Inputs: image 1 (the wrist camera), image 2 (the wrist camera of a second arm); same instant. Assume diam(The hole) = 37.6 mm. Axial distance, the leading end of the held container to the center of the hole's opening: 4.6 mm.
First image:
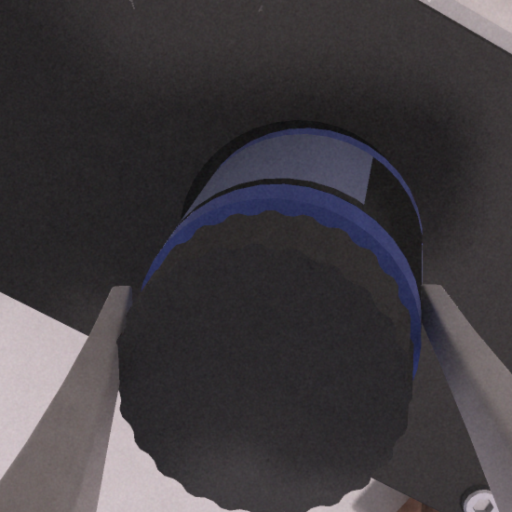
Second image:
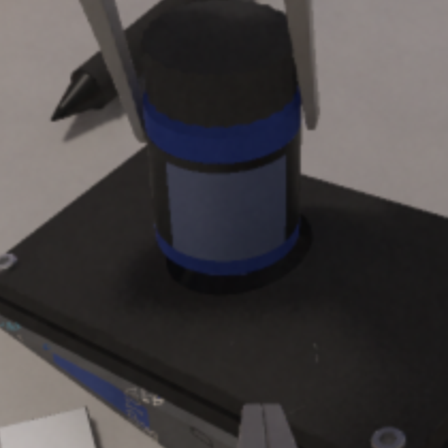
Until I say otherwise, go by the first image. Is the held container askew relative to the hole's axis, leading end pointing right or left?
right
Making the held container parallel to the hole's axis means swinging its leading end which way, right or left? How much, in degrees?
10° left
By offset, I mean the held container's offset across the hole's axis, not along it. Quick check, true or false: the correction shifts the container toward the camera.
False
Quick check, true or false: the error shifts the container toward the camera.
True
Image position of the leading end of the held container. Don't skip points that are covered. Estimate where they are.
[307, 235]
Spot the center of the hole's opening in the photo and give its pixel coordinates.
[295, 235]
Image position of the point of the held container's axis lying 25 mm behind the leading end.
[288, 294]
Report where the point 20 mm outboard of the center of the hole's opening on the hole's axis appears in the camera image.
[304, 278]
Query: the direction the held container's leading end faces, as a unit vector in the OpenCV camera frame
[0.19, -0.34, 0.92]
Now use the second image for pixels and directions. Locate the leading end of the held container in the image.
[227, 235]
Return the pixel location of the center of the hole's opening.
[238, 246]
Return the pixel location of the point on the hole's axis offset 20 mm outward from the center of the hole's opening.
[221, 179]
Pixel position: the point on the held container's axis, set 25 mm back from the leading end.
[224, 148]
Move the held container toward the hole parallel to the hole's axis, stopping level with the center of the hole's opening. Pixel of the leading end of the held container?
[231, 249]
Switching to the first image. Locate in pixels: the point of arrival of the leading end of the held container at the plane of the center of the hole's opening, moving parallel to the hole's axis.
[305, 226]
